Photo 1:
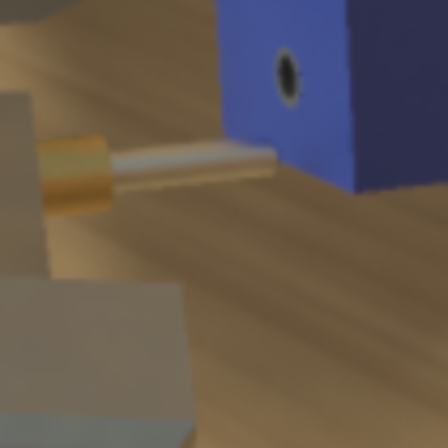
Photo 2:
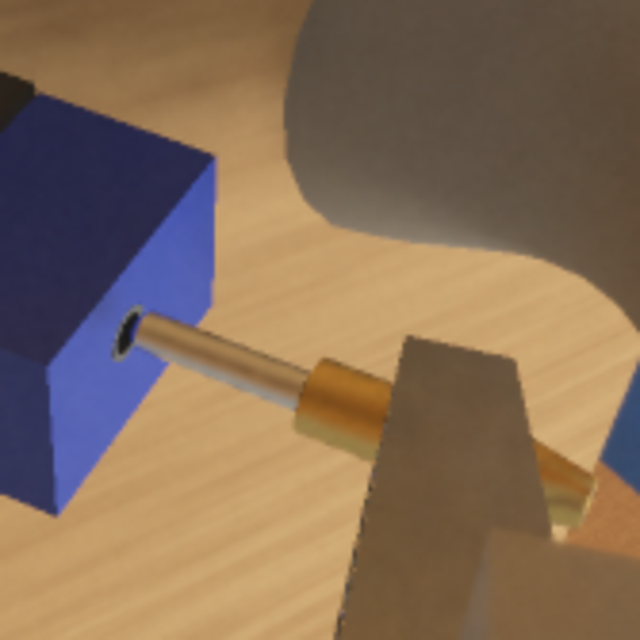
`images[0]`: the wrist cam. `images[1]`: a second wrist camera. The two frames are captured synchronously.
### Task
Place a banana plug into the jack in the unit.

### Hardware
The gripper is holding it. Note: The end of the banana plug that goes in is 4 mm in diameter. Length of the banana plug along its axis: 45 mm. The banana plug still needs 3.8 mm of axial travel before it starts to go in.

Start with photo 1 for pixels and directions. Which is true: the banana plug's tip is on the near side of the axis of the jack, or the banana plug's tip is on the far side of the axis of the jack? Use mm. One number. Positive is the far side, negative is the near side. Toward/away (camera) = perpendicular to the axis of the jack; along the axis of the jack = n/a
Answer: -3
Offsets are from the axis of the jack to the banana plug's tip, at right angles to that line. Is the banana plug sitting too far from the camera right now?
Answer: No
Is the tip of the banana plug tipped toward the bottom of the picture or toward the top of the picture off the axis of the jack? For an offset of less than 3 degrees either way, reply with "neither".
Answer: neither
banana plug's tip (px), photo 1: (274, 154)
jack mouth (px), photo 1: (287, 77)
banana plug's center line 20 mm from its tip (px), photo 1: (81, 174)
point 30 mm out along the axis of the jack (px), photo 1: (4, 106)
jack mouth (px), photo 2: (127, 333)
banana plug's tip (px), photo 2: (139, 327)
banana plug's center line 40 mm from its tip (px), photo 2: (532, 481)
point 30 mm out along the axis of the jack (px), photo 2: (404, 440)
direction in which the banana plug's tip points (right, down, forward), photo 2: [-0.92, -0.32, 0.22]
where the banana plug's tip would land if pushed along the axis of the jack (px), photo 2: (104, 314)
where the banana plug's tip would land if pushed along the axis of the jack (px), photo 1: (309, 150)
